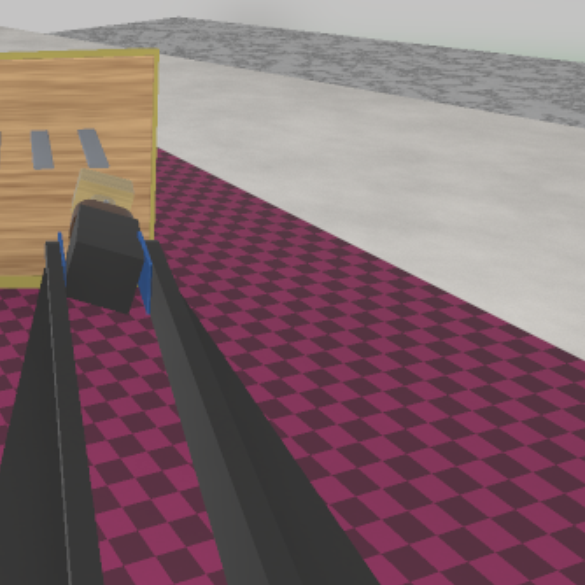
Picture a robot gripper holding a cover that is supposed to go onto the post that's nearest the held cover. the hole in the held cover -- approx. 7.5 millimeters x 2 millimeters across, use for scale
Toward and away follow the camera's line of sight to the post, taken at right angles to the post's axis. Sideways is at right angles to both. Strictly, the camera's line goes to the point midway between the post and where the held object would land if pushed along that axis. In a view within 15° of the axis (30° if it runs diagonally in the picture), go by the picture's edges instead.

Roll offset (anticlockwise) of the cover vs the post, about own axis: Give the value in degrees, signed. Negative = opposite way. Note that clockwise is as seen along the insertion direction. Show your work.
Across its leading end, its midline runs from (76, 183) to (128, 196)
Matched to the post, that would run from (75, 189) to (129, 190)
So it's rolled about 15° clockwise
Final answer: -15
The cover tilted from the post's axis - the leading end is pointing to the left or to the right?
Right
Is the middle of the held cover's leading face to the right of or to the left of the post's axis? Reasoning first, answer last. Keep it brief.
Leading end at (102, 190), post at (98, 166)
Gap along the axis ≈ 22.3 mm
Pushed straight on, it lands at (94, 167)
Its miss has a component of 4.4 px to the left
Scale that way ≈ 3.02 px/mm
Offset = 4.4 / 3.02 = 1.5 mm
Final answer: Left
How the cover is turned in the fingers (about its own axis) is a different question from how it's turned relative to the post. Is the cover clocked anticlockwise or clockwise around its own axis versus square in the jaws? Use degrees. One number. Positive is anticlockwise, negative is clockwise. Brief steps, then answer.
Across its leading end, its midline runs from (76, 183) to (128, 196)
Square in the fingers, that would run from (75, 189) to (129, 190)
So it's rolled about 15° clockwise
Final answer: -15
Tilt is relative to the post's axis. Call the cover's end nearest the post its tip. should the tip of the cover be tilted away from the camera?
no
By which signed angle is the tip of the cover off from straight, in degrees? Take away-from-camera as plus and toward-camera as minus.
+7°
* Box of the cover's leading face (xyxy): [72, 166, 132, 213]
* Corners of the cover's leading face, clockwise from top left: (81, 166), (132, 180), (123, 213), (72, 199)
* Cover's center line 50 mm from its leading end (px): (102, 243)
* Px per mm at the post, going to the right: 3.0
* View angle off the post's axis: 19 deg
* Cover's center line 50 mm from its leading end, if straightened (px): (126, 259)
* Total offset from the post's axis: 1.5 mm
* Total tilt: 8 deg
